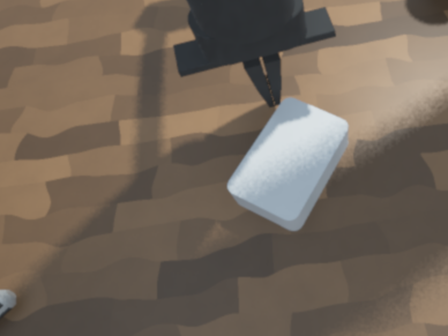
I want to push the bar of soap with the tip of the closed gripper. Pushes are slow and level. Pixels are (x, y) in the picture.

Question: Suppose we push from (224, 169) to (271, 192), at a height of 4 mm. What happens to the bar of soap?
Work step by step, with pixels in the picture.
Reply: In the picture, it goes mostly right.
The center of mass is at (291, 162). Projected to the push's height, it's at (293, 166).
The push's line passes below the center of mass.
Pushing right, below the center of mass, turns it counterclockwise.
Answer: It slides, and turns counterclockwise by about 30° (seen from above).
